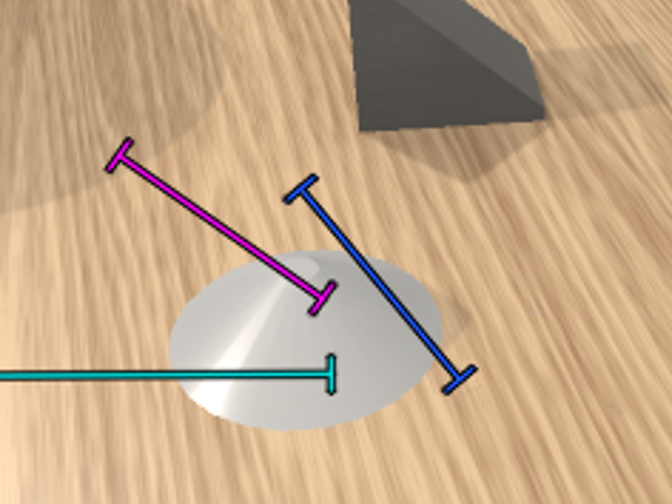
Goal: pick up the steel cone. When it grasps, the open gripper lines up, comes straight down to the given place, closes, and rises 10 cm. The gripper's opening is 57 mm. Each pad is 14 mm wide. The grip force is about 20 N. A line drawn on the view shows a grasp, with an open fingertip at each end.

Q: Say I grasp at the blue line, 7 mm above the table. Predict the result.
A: It slips out of the fingers as they lift.
